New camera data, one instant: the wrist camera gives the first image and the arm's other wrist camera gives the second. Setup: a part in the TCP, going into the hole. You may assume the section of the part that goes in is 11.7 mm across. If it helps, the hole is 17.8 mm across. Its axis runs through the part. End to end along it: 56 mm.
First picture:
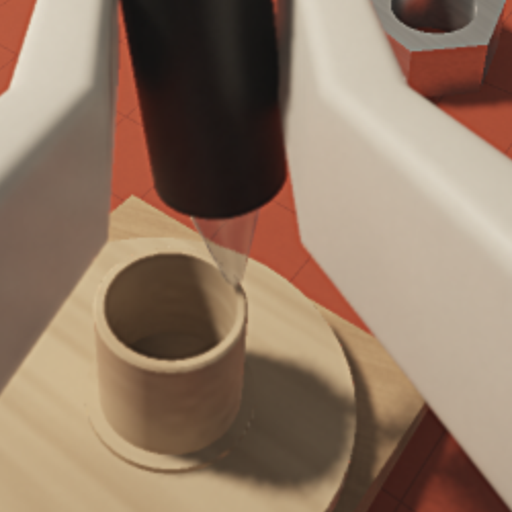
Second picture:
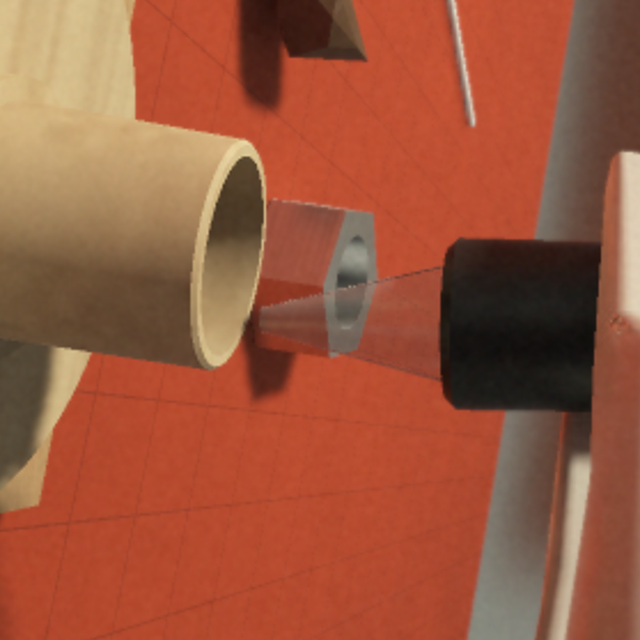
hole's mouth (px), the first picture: (170, 303)
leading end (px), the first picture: (234, 278)
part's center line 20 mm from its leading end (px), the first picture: (218, 163)
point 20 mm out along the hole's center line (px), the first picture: (171, 194)
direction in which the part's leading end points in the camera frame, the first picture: [0.13, 0.84, 0.52]
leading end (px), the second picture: (262, 319)
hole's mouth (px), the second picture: (234, 256)
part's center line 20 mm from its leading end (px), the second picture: (473, 324)
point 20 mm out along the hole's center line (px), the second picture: (460, 294)
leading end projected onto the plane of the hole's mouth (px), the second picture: (246, 317)
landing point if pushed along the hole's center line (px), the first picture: (233, 286)
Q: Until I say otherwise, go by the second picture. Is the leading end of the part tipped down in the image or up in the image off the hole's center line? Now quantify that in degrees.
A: down, 8°
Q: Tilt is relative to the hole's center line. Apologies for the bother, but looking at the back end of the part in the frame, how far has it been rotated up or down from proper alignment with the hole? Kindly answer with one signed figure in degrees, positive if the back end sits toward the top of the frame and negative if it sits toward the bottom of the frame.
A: +8°
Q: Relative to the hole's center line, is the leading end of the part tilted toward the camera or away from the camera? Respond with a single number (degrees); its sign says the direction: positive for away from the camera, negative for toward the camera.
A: 2
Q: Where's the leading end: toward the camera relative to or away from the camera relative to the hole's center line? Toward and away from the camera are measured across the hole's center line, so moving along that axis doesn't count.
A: away
